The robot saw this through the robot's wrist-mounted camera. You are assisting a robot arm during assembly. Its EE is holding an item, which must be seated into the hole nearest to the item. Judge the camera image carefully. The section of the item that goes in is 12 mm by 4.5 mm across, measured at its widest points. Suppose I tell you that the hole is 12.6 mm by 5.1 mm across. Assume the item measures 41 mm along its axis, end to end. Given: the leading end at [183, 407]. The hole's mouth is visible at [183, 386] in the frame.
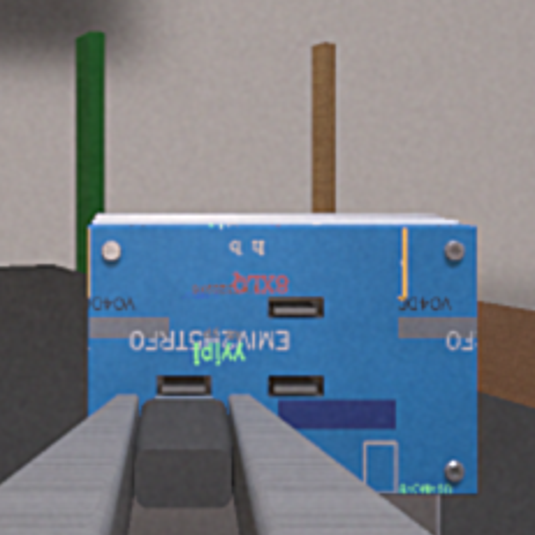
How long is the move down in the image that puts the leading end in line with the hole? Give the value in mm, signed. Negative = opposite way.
-0.2
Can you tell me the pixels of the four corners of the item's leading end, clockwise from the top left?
[154, 396], [213, 396], [213, 418], [154, 418]
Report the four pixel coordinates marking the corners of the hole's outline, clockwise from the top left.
[155, 375], [211, 375], [211, 397], [155, 397]
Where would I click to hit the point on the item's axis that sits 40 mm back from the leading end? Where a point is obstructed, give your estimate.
[183, 476]
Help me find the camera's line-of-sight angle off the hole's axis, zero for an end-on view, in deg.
14°
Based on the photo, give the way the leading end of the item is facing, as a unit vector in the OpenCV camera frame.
[0.00, 0.00, 1.00]
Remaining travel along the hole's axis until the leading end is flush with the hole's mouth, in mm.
Hard to tell when looking along the axis: probably 4 to 24 mm. A look from the side would settle it.
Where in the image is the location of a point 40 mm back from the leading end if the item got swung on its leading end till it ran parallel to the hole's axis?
[183, 476]
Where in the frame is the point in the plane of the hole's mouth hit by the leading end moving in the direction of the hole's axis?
[183, 387]
